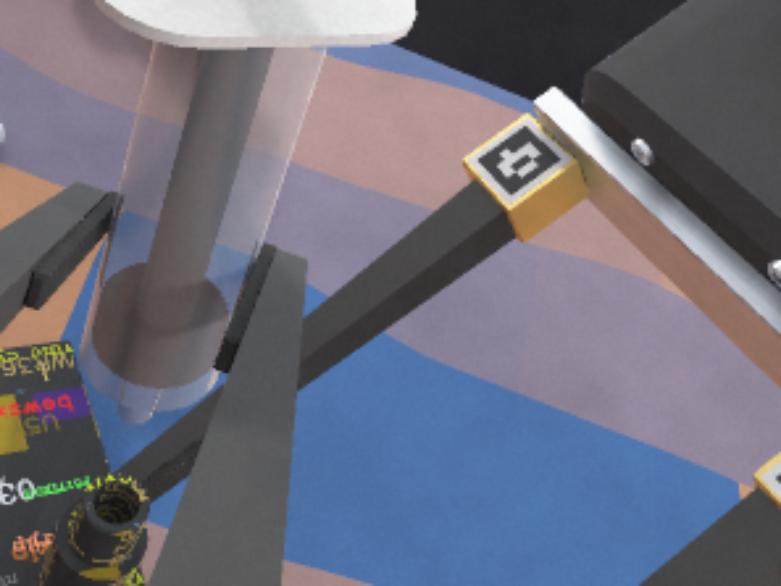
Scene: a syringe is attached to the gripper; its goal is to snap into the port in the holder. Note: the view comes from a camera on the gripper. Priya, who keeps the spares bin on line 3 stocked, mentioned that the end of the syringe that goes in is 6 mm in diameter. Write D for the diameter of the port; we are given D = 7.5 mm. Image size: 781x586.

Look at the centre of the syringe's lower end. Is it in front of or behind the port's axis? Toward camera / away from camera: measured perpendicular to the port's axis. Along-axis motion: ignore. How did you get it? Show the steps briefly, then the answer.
Tip at [135, 411], port at [116, 502]
Gap along the axis ≈ 26.3 mm
Pushed straight in, it lands at [94, 513]
Its miss has a component of 17.5 px toward the viewer
Scale that way ≈ 5.84 px/mm
Offset = 17.5 / 5.84 = 3.0 mm
Final answer: in front
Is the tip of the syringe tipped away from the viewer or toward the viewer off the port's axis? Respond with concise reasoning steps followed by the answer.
If it were straight, the syringe would be seen about 38° from end-on
It's seen about 40° from end-on
Its rear end leans 40 - 38 = 2° away from the viewer, so its tip points toward the viewer
Final answer: toward
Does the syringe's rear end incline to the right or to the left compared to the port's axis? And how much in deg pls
left, 4°
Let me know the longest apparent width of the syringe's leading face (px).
34 px
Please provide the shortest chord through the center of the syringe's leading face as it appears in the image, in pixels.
26 px
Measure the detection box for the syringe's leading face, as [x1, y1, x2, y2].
[118, 398, 151, 424]
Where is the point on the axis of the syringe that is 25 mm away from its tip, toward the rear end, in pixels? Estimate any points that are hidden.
[170, 287]
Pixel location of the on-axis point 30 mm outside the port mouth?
[164, 386]
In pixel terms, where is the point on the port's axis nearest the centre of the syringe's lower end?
[158, 401]
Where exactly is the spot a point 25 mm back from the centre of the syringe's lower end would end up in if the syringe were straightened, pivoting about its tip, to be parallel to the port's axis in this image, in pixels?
[180, 297]
